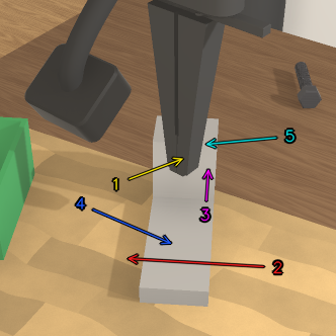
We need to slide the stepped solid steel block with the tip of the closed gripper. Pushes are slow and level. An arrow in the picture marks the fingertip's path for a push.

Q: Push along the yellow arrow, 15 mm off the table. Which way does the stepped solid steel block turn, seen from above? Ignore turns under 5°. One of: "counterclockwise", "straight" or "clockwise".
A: clockwise

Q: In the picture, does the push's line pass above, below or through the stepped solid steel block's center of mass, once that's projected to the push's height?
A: Above it

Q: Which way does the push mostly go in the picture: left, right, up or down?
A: right
